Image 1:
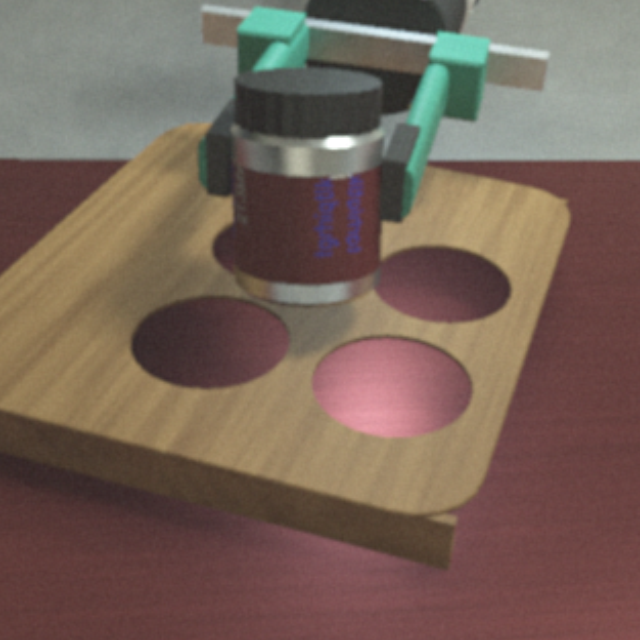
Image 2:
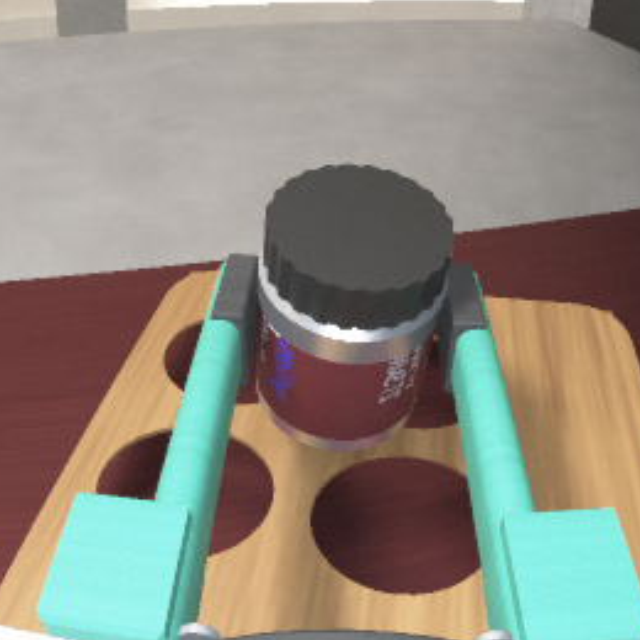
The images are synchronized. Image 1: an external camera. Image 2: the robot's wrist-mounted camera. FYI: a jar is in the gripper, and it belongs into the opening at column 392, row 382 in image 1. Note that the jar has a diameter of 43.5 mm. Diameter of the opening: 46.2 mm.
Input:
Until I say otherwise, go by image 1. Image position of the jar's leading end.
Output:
(307, 282)

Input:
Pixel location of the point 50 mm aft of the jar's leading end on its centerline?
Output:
(308, 116)

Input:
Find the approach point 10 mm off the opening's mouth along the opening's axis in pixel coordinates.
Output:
(395, 355)

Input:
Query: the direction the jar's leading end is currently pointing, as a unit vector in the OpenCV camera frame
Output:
[-0.04, 0.92, 0.38]

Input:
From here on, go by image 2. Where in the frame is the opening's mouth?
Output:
(236, 355)

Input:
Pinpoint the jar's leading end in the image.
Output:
(335, 386)

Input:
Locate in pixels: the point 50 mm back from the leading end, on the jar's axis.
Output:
(355, 256)

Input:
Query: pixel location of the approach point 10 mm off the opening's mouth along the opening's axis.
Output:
(235, 330)

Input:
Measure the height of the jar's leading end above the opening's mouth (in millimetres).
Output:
11.9 mm

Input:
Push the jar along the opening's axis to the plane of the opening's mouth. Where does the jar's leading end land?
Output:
(335, 418)

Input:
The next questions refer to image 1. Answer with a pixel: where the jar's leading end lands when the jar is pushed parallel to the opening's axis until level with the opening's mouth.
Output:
(307, 315)

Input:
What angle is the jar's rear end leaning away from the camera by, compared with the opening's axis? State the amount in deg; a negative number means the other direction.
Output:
13

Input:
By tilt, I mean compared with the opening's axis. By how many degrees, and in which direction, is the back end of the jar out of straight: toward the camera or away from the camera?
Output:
13°, away from the camera

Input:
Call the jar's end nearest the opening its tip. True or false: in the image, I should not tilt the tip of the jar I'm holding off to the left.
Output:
False

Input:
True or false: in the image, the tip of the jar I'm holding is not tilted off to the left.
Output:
True

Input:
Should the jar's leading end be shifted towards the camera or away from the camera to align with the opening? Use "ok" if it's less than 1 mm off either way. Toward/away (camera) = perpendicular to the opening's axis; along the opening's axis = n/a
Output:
Towards

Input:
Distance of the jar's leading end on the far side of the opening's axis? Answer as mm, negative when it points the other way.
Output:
31.0

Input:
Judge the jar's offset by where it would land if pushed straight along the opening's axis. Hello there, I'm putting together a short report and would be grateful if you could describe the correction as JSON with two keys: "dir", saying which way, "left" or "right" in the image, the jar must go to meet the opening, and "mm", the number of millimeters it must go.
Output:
{"dir": "right", "mm": 26.3}
